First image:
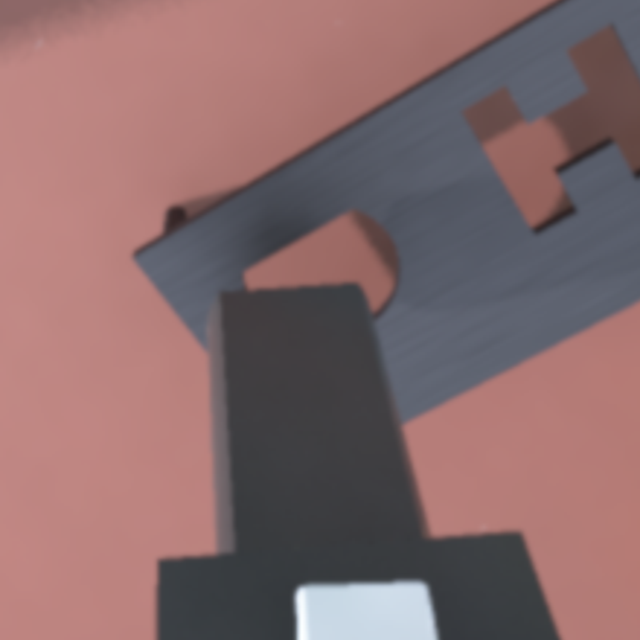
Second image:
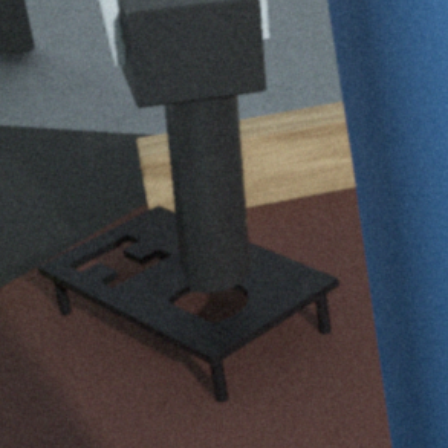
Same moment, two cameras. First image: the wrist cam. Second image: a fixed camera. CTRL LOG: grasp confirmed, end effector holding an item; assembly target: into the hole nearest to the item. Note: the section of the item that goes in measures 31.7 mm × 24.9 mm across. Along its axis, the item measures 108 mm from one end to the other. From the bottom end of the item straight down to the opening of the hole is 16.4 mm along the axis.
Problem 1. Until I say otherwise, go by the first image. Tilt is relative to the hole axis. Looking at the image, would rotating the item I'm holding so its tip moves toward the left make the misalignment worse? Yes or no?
Yes
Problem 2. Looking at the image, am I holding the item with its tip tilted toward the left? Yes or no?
Yes
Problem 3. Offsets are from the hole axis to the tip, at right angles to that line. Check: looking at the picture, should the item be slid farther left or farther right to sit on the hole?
Farther right
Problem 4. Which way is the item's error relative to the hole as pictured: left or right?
Left
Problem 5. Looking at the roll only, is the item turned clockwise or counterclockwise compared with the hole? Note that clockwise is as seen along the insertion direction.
Clockwise
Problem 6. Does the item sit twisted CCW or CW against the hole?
It sits twisted 30° CW.
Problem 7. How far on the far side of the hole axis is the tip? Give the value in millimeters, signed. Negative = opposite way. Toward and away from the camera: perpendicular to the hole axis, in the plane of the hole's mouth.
+1
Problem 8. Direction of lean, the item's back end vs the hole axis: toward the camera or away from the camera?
Away
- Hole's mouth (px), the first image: (322, 274)
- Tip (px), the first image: (289, 325)
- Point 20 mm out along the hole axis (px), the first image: (329, 326)
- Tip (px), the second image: (209, 272)
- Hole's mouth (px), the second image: (207, 301)
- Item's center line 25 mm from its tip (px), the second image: (203, 211)
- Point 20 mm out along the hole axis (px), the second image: (199, 256)
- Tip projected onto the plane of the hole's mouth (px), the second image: (215, 310)
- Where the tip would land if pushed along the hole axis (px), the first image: (286, 283)
